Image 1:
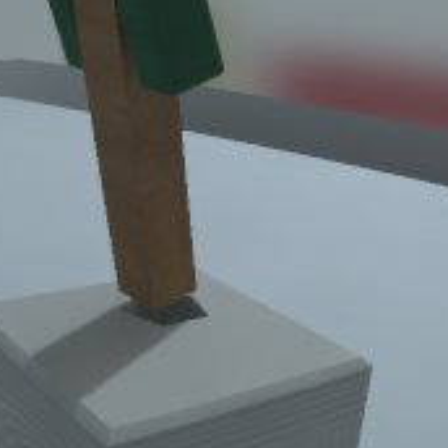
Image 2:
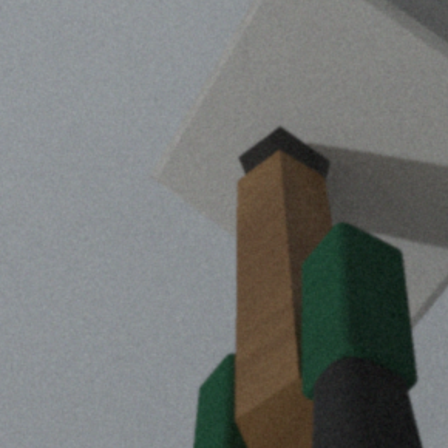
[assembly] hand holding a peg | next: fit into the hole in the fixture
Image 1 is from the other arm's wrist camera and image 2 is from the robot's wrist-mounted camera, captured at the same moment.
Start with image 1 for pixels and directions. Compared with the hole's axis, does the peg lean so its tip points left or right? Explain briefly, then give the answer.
Tip at [158, 283]
30 mm back along its center line: [140, 139]
If it were straight, that would be at [169, 118]
The difference has a component of 26.6 px left
At about 6.0 px/mm, that's 26.6 / 6.0 = 4.4 mm
Its rear end leans asin(4.4 / 30) = 8° that way, so its tip points right
Answer: right
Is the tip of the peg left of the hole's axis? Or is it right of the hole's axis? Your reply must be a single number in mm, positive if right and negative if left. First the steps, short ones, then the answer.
Tip at [158, 283], hole at [164, 307]
Gap along the axis ≈ 5.0 mm
Pushed straight in, it lands at [157, 308]
Its miss has a component of 7.4 px left
Scale that way ≈ 5.44 px/mm
Offset = 7.4 / 5.44 = 1.4 mm
Answer: -1.4
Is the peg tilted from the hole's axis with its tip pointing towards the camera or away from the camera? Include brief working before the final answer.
If it were straight, the peg would be seen about 69° from end-on
It's seen about 51° from end-on
Its rear end leans 69 - 51 = 18° towards the camera, so its tip points away from the camera
Answer: away
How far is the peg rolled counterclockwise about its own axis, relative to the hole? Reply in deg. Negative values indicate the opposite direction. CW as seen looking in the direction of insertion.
-3
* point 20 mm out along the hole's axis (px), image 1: [171, 202]
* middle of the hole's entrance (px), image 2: [284, 174]
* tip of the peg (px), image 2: [281, 192]
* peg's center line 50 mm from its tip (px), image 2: [295, 365]
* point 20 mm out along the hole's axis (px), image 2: [242, 224]
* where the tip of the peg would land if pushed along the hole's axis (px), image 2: [290, 180]
